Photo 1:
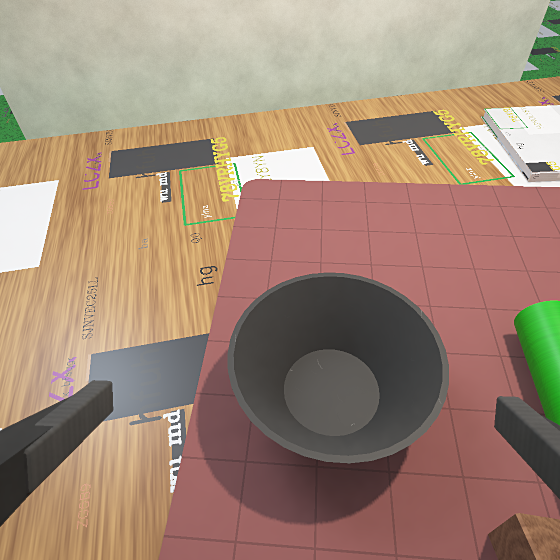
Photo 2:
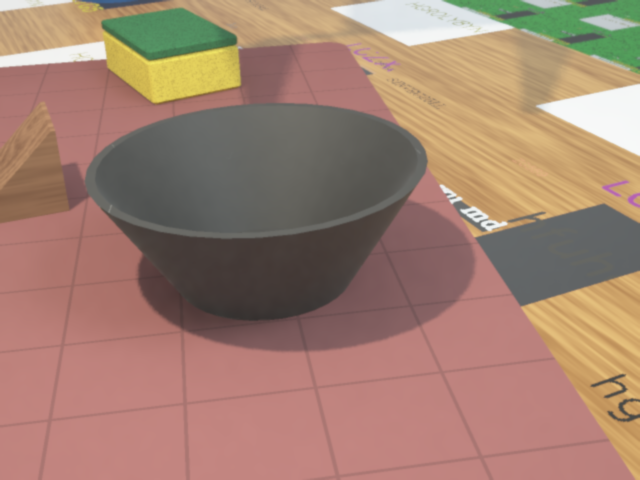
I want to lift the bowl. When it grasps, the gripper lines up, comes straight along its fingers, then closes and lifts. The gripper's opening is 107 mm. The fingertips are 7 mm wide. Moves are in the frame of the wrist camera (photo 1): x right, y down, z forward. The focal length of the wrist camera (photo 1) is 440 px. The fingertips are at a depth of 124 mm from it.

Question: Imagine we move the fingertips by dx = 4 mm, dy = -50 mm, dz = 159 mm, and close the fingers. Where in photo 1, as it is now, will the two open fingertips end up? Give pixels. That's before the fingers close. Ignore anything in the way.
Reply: (212, 254) and (378, 258)

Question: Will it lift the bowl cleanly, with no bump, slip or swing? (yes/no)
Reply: no

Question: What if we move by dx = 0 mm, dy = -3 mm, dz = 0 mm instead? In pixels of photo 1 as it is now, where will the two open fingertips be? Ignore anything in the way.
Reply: (113, 385) and (494, 400)

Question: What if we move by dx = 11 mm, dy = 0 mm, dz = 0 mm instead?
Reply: (152, 396) and (535, 412)

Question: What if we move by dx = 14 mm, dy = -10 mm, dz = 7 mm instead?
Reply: (168, 356) and (531, 369)

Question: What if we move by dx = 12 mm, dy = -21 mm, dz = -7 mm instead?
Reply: (149, 327) and (556, 340)

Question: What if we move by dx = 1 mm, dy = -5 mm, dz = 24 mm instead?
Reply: (144, 364) and (463, 375)

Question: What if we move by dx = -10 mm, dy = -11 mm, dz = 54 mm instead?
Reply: (139, 335) and (403, 343)

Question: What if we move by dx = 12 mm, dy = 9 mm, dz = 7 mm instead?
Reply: (162, 418) and (523, 433)
